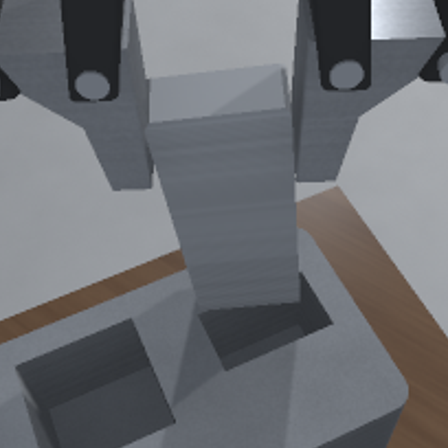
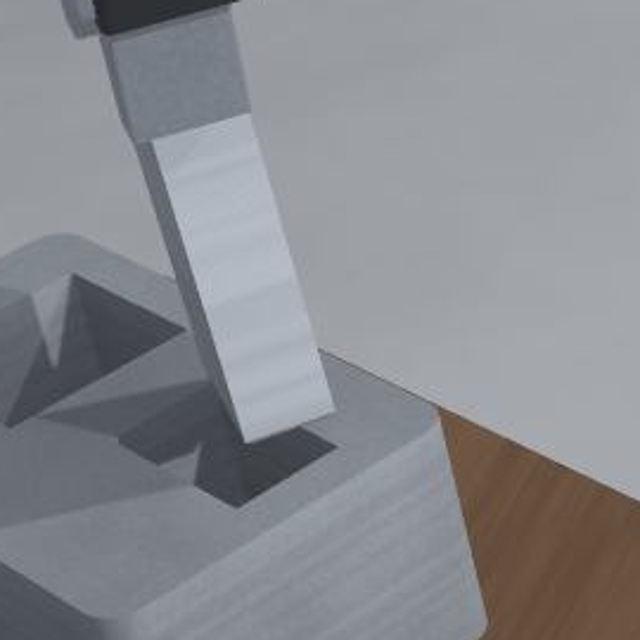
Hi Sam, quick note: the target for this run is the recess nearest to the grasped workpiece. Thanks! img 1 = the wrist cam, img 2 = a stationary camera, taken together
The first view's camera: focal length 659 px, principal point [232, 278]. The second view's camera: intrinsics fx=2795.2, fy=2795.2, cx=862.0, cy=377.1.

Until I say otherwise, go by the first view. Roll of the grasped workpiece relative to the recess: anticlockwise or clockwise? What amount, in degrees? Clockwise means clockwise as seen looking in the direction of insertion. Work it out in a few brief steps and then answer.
Across its lower end, its midline runs from [204, 290] to [293, 282]
Matched to the recess, that would run from [208, 304] to [289, 268]
So it's rolled about 22° clockwise
=> clockwise, 22 degrees

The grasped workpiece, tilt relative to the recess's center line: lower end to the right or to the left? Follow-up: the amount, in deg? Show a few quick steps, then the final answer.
Lower end at [248, 286]
50 mm back along its center line: [224, 141]
If it were straight, that would be at [237, 136]
The difference has a component of 14.0 px to the left
At about 5.72 px/mm, that's 14.0 / 5.72 = 2.4 mm
Its top leans asin(2.4 / 50) = 3° that way, so its lower end points to the right
=> right, 3 degrees

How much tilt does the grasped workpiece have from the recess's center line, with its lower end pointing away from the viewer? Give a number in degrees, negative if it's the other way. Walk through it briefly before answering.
If it were straight, the grasped workpiece would be seen about 32° from end-on
It's seen about 31° from end-on
Its top leans 32 - 31 = 1° toward the viewer, so its lower end points away from the viewer
=> +1

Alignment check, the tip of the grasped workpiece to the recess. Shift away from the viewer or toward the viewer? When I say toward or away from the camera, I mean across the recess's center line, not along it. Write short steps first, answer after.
The first view: lower end at [248, 286], recess at [265, 319]
The second view: lower end at [270, 395], recess at [223, 443]
Let g be the gap along the axis, d the offset away from the first view's camera, and s the offset to the right in the first view
s ≈ -3.4 mm
In the first view it looks 8.0 mm out along the axis: 0.48 g + 0.88 d + 0.02 s = 8.0
In the second view it looks 4.4 mm out along the axis: 0.86 g + 0.05 d - 0.52 s = 4.4
Solving: g = 2.6 mm, d = 7.7 mm
=> toward
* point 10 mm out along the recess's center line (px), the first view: [264, 297]
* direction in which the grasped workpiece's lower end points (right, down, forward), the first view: [0.11, 0.52, 0.85]
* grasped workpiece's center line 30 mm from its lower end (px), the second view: [209, 192]
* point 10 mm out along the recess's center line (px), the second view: [205, 378]
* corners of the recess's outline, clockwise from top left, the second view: [111, 440], [212, 382], [339, 446], [236, 509]
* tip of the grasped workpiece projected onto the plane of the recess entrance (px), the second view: [274, 412]
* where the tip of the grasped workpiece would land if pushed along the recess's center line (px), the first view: [249, 292]
